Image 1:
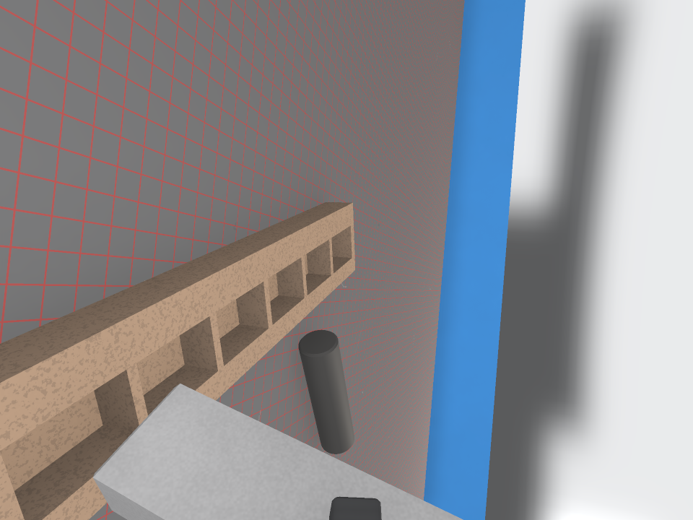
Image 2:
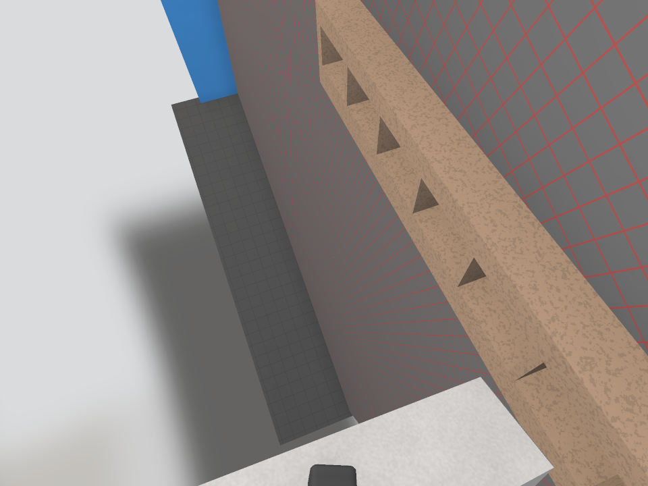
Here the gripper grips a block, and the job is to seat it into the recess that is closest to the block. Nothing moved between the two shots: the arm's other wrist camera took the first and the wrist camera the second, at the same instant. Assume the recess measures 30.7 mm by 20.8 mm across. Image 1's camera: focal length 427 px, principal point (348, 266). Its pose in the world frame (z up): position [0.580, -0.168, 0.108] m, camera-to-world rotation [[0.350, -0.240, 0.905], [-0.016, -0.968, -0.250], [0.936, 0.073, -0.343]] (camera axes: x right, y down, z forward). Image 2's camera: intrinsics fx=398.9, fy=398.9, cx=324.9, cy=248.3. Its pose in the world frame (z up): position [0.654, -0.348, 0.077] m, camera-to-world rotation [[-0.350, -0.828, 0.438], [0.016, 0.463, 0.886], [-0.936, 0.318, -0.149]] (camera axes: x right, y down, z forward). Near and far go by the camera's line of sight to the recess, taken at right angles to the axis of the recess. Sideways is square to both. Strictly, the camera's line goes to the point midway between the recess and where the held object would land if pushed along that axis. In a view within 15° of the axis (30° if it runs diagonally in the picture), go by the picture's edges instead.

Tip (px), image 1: (144, 442)
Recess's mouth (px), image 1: (82, 442)
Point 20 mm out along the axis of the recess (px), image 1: (148, 461)
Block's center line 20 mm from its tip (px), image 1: (215, 480)
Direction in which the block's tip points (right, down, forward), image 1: [-0.91, -0.32, 0.26]
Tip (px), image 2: (505, 432)
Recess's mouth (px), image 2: (562, 427)
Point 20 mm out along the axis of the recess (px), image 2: (496, 457)
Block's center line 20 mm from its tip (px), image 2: (444, 460)
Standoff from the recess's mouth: 1.44 cm
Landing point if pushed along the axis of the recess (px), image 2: (552, 411)
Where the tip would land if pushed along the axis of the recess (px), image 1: (98, 429)
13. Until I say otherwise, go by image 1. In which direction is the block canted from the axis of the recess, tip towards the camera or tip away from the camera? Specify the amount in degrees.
11° towards
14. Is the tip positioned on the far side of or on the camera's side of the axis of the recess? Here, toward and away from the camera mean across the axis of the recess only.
Far side
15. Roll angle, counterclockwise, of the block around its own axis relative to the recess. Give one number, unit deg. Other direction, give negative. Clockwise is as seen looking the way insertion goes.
16
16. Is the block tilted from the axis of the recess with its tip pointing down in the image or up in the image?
Up
